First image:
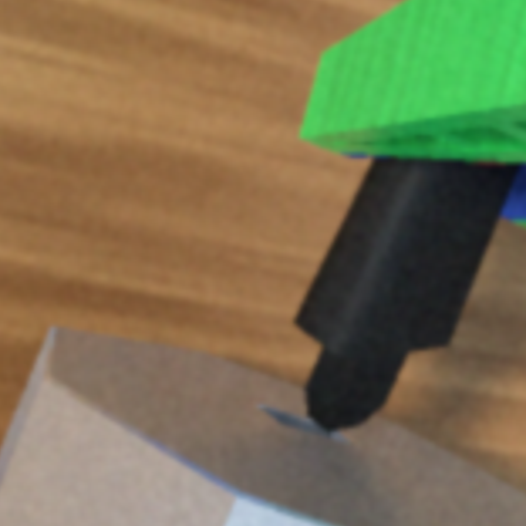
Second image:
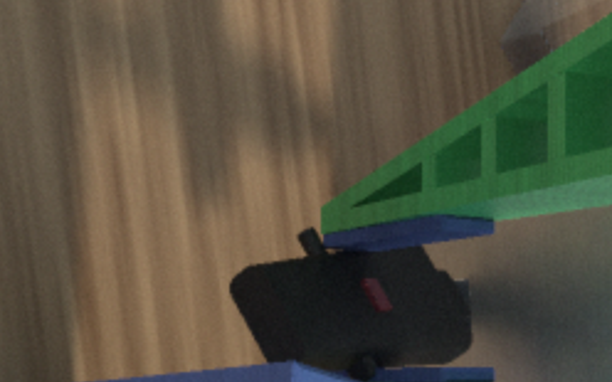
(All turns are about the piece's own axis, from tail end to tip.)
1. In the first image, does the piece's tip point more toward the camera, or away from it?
away

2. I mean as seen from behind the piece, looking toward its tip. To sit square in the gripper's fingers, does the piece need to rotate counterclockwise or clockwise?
clockwise
